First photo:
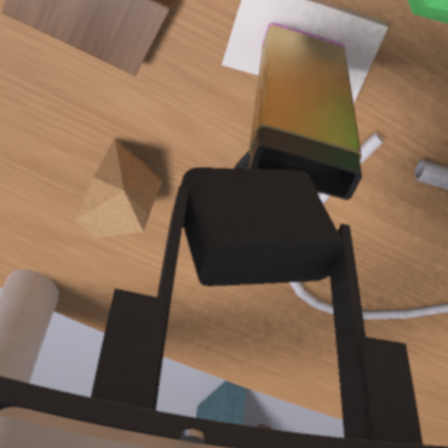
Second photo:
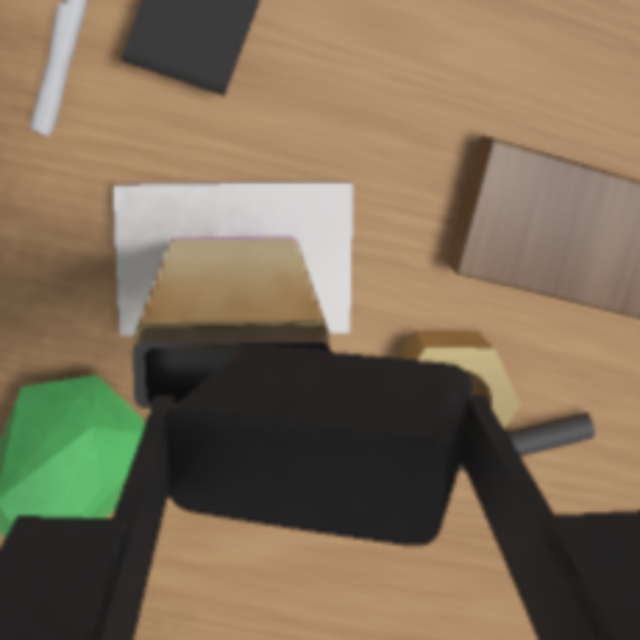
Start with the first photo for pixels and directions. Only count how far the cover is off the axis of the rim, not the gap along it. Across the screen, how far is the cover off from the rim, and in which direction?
20.7 mm to the left

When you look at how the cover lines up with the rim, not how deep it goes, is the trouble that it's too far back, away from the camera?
No

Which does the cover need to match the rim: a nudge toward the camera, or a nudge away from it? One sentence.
It needs a nudge away from the camera.

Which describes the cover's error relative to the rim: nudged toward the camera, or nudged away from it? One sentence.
It's nudged toward the camera.

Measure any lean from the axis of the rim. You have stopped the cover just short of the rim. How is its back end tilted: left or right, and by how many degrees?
Right, 20°

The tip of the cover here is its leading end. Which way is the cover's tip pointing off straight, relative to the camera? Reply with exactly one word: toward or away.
toward

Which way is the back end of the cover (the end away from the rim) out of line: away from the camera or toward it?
Away from the camera
